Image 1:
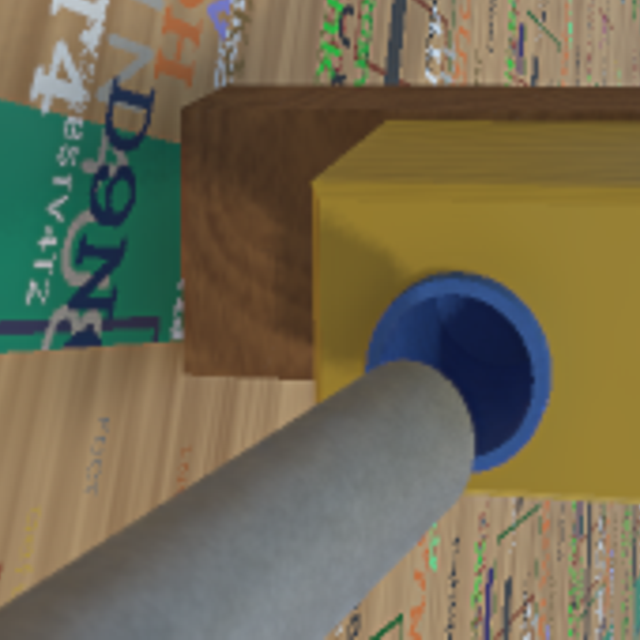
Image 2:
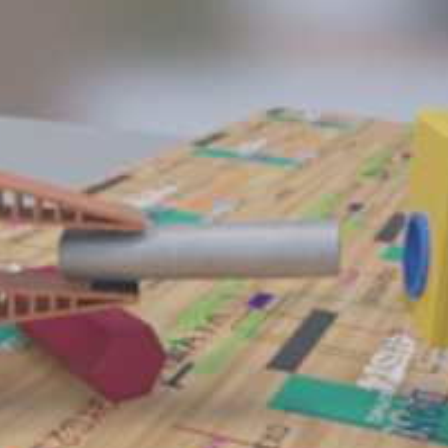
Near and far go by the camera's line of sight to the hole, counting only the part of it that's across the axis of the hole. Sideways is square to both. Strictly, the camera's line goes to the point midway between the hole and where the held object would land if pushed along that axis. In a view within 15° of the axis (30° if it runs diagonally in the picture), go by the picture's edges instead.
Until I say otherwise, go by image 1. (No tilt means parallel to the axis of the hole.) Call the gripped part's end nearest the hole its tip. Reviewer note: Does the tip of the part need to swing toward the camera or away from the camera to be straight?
The tip needs to swing 5° toward the camera.

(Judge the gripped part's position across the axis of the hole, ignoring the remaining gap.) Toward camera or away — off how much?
2.5 mm toward the camera.

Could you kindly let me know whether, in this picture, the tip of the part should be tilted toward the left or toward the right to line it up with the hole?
The tip should be tilted toward the left.

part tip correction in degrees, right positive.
-11

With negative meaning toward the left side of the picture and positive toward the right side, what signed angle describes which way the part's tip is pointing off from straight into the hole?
+11°
